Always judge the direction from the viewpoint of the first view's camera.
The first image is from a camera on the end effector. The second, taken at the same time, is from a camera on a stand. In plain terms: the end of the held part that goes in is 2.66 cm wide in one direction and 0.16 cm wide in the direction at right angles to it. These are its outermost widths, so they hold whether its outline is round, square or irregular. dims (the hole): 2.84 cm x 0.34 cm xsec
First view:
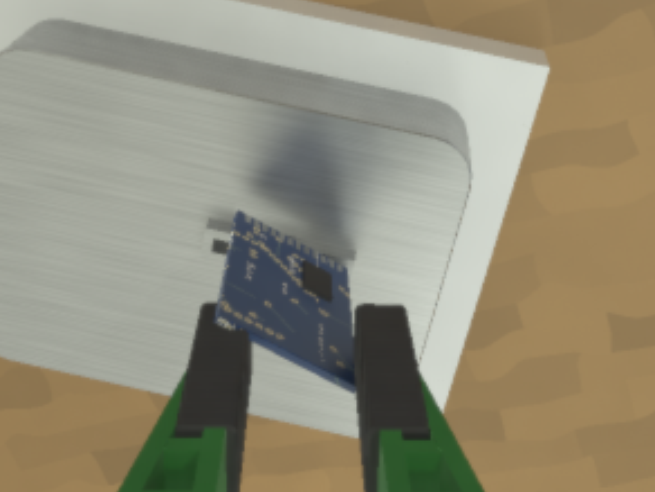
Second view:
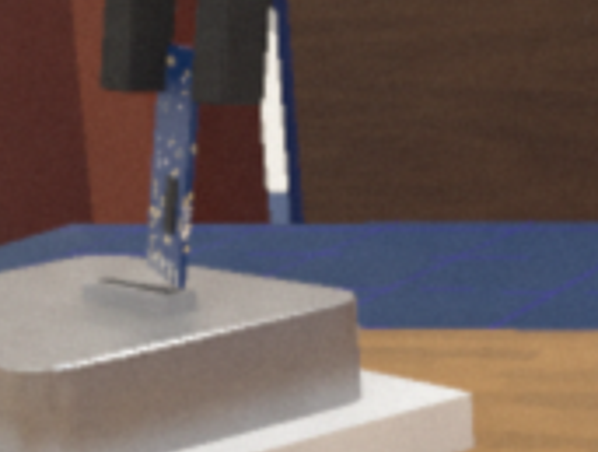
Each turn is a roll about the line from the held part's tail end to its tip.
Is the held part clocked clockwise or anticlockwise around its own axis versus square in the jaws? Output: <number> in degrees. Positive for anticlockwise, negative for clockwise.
-30
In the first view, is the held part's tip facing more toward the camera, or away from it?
away
